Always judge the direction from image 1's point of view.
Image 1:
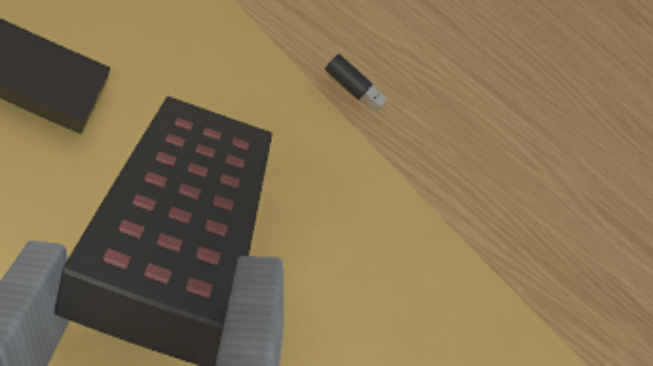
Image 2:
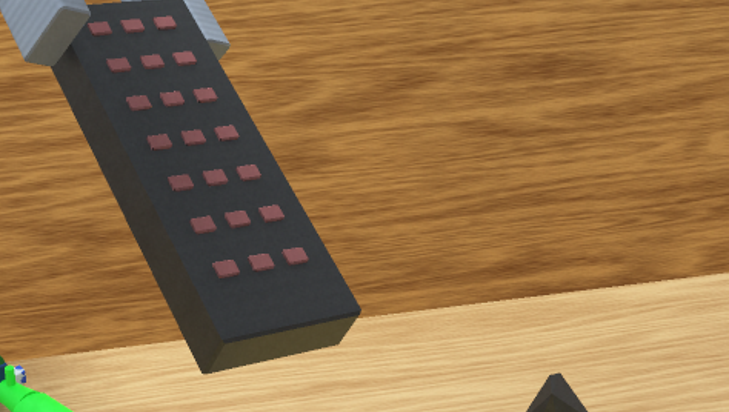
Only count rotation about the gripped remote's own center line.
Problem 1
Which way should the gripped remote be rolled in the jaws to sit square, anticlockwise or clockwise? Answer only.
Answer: Anticlockwise
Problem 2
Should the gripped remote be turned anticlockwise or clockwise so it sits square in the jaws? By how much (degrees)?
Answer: 19 degrees anticlockwise
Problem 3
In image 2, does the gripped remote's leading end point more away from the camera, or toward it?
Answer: Toward
